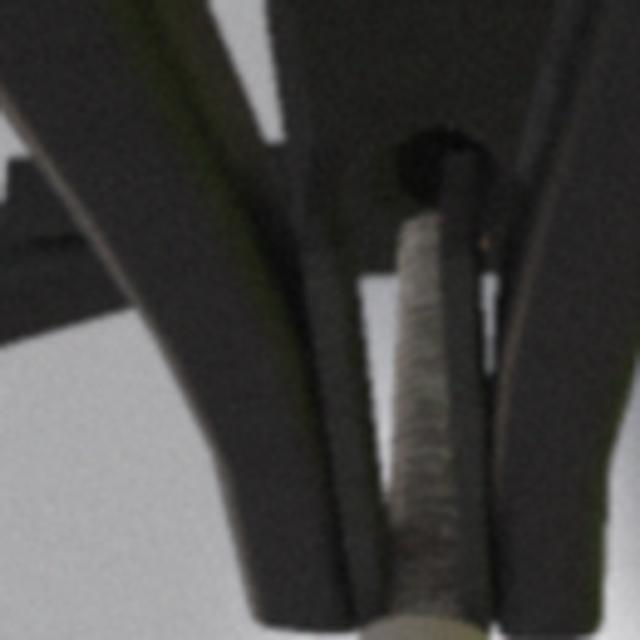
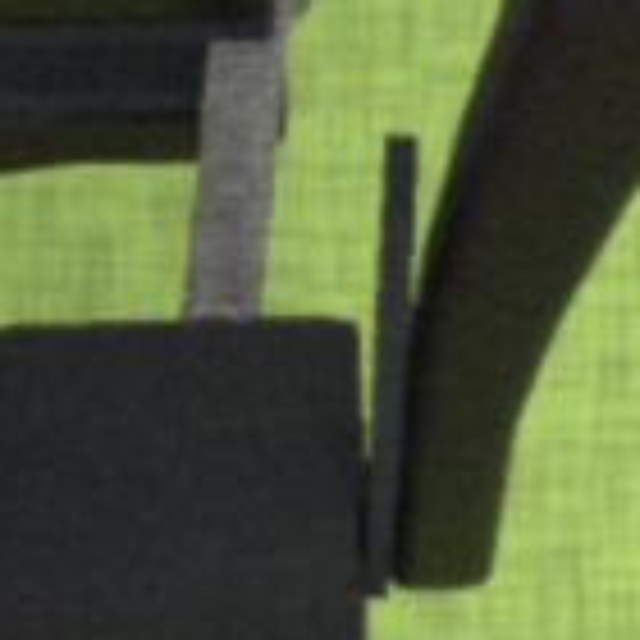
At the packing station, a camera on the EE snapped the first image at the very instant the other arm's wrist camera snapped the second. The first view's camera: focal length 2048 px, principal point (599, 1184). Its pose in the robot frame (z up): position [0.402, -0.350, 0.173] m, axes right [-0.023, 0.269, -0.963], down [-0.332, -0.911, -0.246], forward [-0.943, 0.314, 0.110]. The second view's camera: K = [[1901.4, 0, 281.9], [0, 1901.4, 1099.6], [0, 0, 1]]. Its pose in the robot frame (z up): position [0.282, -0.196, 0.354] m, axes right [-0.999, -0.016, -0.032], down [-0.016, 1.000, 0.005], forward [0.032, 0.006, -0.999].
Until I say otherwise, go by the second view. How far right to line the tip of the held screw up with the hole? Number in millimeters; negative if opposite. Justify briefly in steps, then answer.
Tip at (218, 336), hole at (215, 394)
Gap along the axis ≈ 5.0 mm
Pushed straight in, it lands at (216, 396)
Its miss has a component of 1.0 px right
Scale that way ≈ 13.81 px/mm
Offset = 1.0 / 13.81 = 0.1 mm
So: -0.1

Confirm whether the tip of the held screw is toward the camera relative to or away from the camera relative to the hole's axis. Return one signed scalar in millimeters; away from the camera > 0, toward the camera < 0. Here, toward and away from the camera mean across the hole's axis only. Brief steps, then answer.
The second view: tip at (218, 336), hole at (215, 394)
The first view: tip at (443, 241), hole at (443, 184)
Let g be the gap along the axis, d the offset away from the second view's camera, and s the offset to the right in the second view
s ≈ 0.1 mm
In the second view it looks 4.0 mm out along the axis: 0.82 g - 0.57 d = 4.0
In the first view it looks 0.2 mm across the axis (right is positive): 0.98 d + 0.22 s = 0.2
Solving: g = 5.0 mm, d = 0.2 mm
So: 0.2

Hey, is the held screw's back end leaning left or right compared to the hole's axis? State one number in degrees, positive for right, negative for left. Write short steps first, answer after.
Tip at (218, 336)
20 mm back along its center line: (242, 108)
If it were straight, that would be at (226, 107)
The difference has a component of 16.2 px right
At about 13.2 px/mm, that's 16.2 / 13.2 = 1.2 mm
Its back end leans asin(1.2 / 20) = 3° that way, so its tip points left
So: 3
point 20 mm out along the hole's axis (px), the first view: (431, 422)
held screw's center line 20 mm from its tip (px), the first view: (432, 497)
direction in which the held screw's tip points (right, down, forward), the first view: [0.01, -0.96, 0.27]
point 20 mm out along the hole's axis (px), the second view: (223, 161)
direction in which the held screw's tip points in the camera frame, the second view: [-0.08, 0.97, -0.25]
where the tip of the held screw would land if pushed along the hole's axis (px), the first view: (445, 185)
